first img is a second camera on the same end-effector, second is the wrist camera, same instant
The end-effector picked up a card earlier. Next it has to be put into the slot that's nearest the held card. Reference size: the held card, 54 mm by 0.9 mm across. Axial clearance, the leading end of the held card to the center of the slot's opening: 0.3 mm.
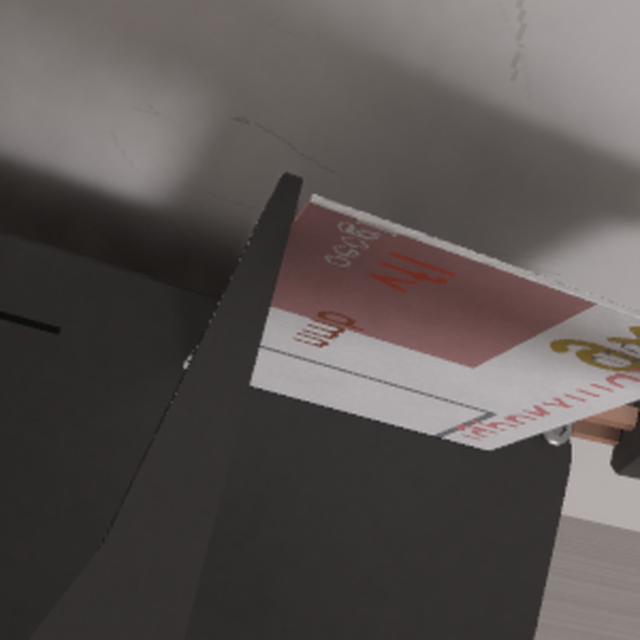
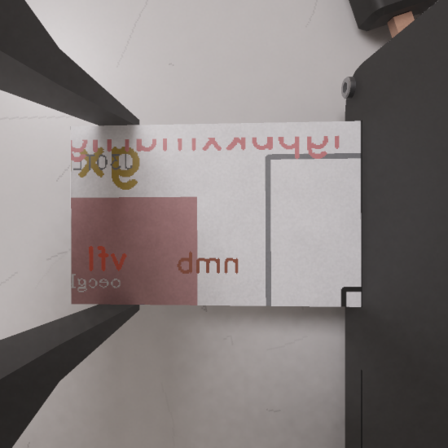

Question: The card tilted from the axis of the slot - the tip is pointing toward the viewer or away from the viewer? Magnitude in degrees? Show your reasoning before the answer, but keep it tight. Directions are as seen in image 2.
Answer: If it were straight, the card would be seen about 66° from end-on
It's seen about 69° from end-on
Its rear end leans 69 - 66 = 3° away from the viewer, so its tip points toward the viewer
Final answer: 3 degrees toward
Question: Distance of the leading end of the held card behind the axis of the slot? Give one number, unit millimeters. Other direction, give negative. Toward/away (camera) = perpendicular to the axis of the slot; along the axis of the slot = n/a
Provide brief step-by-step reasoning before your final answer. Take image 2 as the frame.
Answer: Image 2: tip at [360, 214], slot at [361, 213]
Image 1: tip at [345, 409], slot at [345, 409]
Let g be the gap along the axis, d the offset away from image 2's camera, and s the offset downward in image 2
s ≈ 0.1 mm
In image 2 it looks 0.3 mm out along the axis: 0.91 g + 0.4 d = 0.3
In image 1 it looks -0.1 mm across the axis (down is positive): -0.78 d - 0.63 s = -0.1
Solving: g = 0.3 mm, d = 0.0 mm
Final answer: 0.0
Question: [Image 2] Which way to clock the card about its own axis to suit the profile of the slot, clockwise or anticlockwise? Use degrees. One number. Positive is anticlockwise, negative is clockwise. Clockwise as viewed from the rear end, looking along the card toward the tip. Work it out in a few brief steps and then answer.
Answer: Across its tip, its midline runs from [360, 126] to [361, 301]
Matched to the slot, that would run from [360, 126] to [361, 301]
So it's rolled about 0°
Final answer: 0
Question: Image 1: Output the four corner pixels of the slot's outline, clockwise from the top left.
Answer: [191, 363], [484, 444], [483, 450], [189, 370]
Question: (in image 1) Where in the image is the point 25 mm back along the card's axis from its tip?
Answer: [389, 383]
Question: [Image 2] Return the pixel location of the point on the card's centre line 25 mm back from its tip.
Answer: [273, 214]
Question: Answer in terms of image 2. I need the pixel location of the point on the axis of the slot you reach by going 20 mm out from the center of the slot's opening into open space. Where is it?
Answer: [292, 213]
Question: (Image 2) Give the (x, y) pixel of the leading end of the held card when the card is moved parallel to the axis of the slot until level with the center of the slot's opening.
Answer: [361, 214]
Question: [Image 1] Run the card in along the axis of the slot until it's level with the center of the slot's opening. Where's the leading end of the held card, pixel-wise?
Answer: [345, 409]
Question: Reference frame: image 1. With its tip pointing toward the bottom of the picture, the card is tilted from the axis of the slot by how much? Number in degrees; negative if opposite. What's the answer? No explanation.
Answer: +2
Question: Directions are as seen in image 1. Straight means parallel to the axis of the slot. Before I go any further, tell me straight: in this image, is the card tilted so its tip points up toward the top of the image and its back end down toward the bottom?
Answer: No
